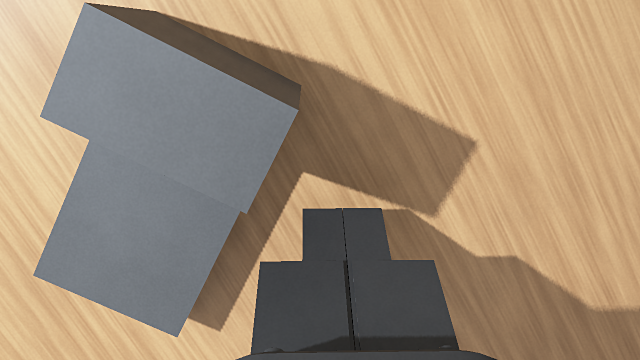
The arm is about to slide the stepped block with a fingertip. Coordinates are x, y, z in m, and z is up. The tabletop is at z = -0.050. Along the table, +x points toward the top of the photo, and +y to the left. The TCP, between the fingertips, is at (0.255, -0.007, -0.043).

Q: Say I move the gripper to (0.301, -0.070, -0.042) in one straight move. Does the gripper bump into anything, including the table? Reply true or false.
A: false

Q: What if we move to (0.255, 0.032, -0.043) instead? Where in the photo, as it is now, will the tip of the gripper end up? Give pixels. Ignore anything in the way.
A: (212, 227)

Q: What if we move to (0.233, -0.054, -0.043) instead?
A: (485, 289)
